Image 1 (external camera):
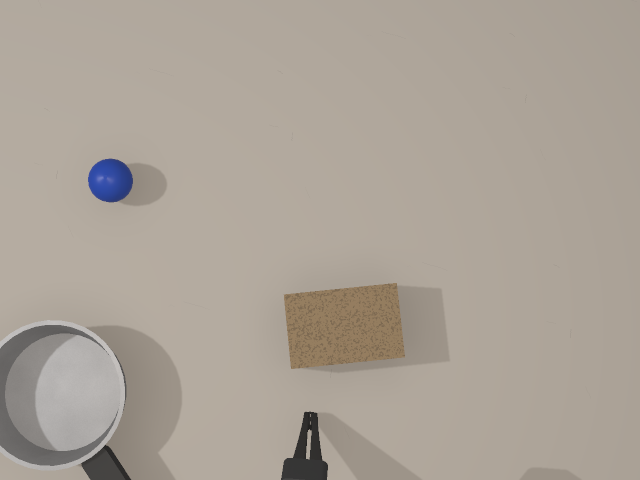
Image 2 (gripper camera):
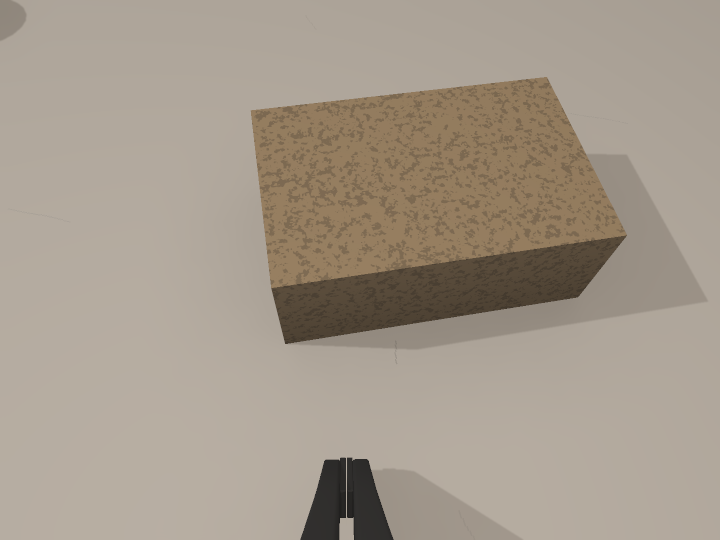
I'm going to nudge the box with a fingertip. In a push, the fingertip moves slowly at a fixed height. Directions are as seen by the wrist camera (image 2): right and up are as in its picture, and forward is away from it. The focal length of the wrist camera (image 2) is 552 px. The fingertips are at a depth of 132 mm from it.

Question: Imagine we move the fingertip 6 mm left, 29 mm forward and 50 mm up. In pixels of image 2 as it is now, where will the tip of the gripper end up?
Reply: (329, 263)

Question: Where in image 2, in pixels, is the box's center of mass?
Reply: (419, 206)

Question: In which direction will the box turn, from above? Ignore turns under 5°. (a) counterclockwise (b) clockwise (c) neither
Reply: b
